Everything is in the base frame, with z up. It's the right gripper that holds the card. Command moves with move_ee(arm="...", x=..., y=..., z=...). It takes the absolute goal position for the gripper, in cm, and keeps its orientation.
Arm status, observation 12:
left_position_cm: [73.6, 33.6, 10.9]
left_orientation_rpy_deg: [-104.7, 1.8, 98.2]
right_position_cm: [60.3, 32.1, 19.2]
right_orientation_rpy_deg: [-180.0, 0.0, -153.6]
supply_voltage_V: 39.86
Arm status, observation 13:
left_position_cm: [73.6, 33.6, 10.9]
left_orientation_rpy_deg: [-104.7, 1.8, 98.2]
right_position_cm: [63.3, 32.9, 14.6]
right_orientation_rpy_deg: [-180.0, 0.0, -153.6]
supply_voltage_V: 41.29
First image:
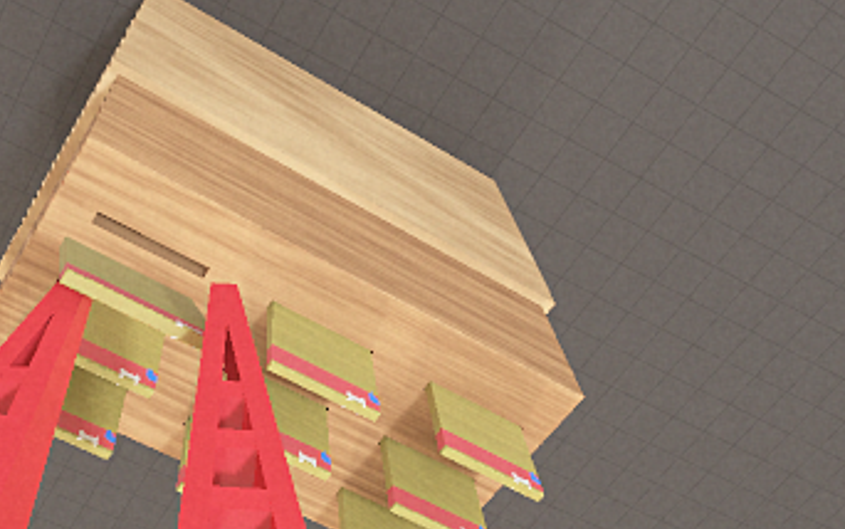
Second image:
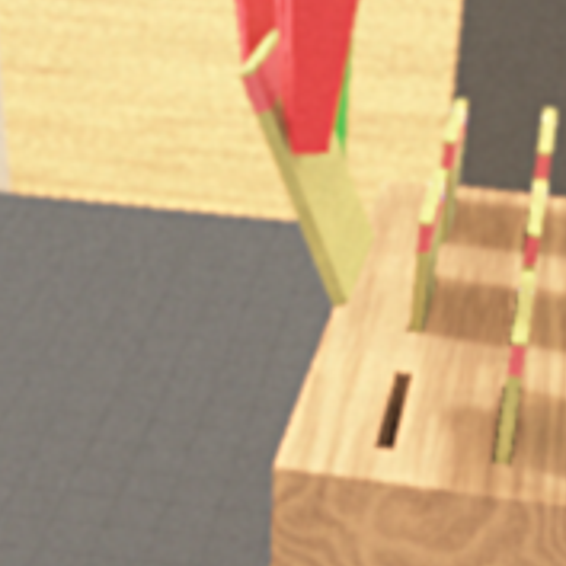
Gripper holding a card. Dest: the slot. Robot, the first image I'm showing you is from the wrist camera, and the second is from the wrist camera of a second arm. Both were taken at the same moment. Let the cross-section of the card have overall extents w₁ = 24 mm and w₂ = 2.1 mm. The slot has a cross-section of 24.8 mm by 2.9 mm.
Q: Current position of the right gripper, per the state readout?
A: [63.3, 32.9, 14.6]

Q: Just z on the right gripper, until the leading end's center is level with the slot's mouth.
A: move_ee(arm="right", x=63.3, y=32.9, z=12.3)

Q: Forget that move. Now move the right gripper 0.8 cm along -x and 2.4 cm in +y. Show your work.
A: Now at [63.3, 32.9, 14.6]
Move by [-0.8, 2.4, 0.0]
x: 63.3 - 0.8 = 62.5
y: 32.9 + 2.4 = 35.3
z: 14.6 + 0.0 = 14.6
So: move_ee(arm="right", x=62.5, y=35.3, z=14.6)
